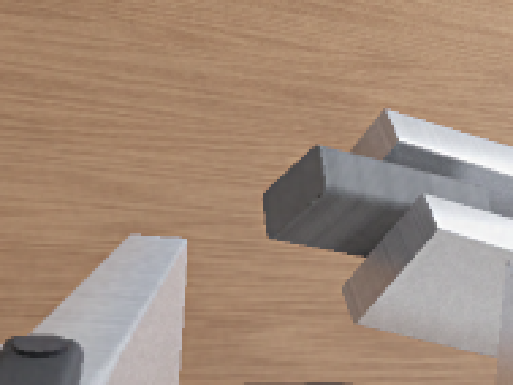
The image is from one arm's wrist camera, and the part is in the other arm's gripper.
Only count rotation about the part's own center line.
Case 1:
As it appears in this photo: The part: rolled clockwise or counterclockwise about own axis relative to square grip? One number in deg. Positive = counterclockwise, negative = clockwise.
-15
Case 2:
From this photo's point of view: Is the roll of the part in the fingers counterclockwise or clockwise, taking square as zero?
clockwise
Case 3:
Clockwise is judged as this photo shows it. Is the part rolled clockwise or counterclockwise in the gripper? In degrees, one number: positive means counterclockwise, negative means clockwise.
-15
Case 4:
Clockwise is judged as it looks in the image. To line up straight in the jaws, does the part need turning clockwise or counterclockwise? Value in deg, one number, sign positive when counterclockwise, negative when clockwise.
15
